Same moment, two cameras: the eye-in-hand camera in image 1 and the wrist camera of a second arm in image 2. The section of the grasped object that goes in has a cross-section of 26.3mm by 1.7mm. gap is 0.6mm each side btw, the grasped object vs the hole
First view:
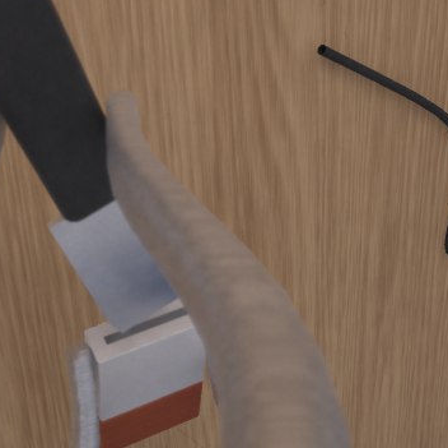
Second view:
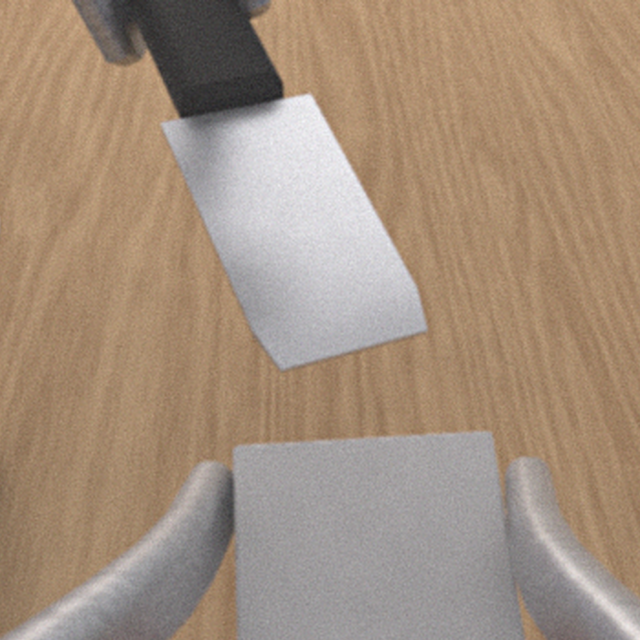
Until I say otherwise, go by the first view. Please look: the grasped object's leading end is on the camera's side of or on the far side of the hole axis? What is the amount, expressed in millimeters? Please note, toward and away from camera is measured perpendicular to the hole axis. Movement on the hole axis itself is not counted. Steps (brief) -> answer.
The first view: leading end at (157, 309), hole at (147, 324)
The second view: leading end at (355, 351), hole at (364, 459)
Let g be the gap along the axis, d the offset away from the first view's camera, and s the offset to the right in the first view
s ≈ 2.6 mm
In the first view it looks 4.2 mm out along the axis: 0.56 g + 0.83 d - 0.01 s = 4.2
In the second view it looks 16.0 mm out along the axis: 0.85 g - 0.48 d + 0.21 s = 16.0
Solving: g = 15.2 mm, d = -5.2 mm
Answer: camera's side, 5.2 mm

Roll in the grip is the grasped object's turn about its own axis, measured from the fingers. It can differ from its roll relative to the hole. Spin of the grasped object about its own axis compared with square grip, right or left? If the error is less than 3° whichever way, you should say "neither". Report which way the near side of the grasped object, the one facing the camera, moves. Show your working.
Across its leading end, its midline runs from (122, 331) to (191, 288)
Square in the fingers, that would run from (118, 316) to (197, 303)
So it's rolled about 26° right
Answer: right

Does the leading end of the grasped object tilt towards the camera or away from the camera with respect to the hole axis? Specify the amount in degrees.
away, 7°

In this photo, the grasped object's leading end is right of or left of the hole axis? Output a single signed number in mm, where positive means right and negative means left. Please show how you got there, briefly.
Leading end at (157, 309), hole at (147, 324)
Gap along the axis ≈ 15.3 mm
Pushed straight in, it lands at (155, 340)
Its miss has a component of 8.7 px right
Scale that way ≈ 3.4 px/mm
Offset = 8.7 / 3.4 = 2.6 mm
Answer: +2.6

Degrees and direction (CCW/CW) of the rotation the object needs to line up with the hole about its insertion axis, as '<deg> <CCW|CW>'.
3 CW

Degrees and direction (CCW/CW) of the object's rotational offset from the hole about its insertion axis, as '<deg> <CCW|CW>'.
3 CCW

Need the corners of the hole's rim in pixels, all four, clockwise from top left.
(103, 336), (186, 305), (191, 313), (106, 344)

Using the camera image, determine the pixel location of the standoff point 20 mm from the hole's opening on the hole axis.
(149, 283)

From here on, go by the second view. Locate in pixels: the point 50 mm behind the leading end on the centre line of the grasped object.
(246, 131)

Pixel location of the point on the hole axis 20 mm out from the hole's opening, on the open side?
(354, 349)

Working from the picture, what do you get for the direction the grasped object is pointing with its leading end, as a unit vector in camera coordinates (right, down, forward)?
[0.41, 0.80, -0.45]

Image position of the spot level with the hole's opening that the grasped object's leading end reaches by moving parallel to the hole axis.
(363, 437)

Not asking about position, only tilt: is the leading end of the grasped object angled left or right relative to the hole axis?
right

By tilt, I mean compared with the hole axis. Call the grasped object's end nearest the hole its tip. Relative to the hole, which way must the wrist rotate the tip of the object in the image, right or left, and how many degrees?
Left, 17 degrees
